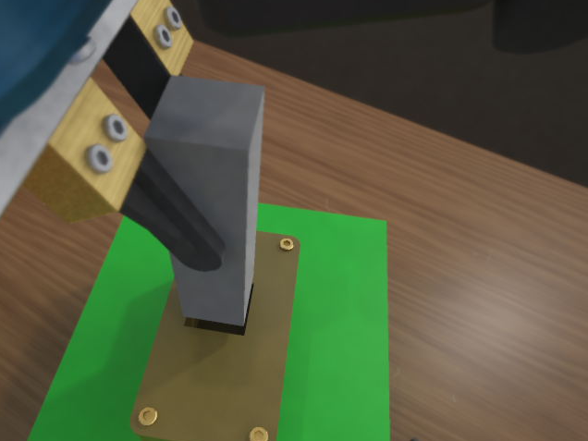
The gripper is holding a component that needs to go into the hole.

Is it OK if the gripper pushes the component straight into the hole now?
Yes. It's lined up and straight, so guide it straight in.
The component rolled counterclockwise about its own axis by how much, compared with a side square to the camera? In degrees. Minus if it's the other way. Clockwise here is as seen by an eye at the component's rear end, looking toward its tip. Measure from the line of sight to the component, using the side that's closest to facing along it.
-14.9
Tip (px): [219, 294]
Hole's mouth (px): [220, 304]
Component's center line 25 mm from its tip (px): [216, 253]
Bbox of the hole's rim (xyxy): [183, 274, 254, 335]
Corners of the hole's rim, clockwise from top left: [197, 274], [254, 283], [244, 335], [183, 325]
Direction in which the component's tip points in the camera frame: [-0.02, 0.57, 0.82]
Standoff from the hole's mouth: 6.7 mm
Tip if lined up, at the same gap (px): [219, 294]
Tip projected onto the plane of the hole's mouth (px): [220, 304]
